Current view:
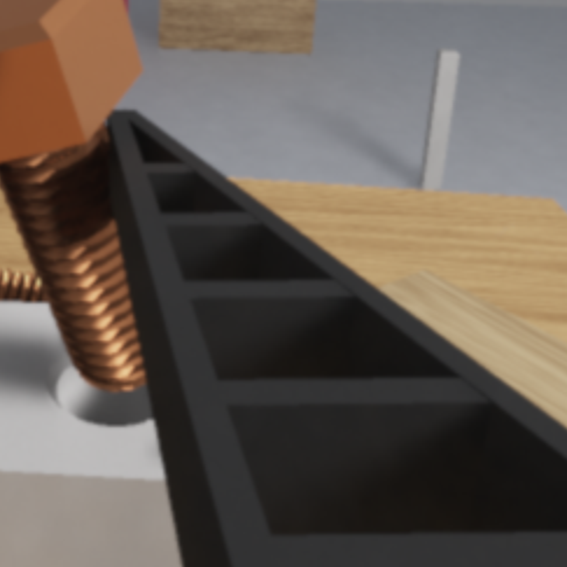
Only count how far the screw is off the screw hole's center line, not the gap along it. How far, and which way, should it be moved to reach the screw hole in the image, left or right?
2.1 mm left
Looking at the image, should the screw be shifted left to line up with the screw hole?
Yes
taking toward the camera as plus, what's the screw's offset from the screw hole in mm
-1.1 mm
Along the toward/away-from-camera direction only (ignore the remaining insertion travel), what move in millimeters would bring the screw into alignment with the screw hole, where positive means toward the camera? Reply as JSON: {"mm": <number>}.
{"mm": 1.1}
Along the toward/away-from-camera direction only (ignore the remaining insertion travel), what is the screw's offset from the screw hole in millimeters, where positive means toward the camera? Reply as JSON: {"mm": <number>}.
{"mm": -1.1}
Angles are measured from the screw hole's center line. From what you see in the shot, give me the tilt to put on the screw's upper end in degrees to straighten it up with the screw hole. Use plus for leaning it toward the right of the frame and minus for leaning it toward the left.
15°
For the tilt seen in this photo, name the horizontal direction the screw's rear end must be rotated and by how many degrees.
Right, 15°
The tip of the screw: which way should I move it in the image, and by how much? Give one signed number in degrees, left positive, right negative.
15°
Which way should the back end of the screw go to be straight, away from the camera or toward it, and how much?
Away from the camera, 14 degrees.
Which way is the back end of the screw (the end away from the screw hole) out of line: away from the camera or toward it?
Toward it
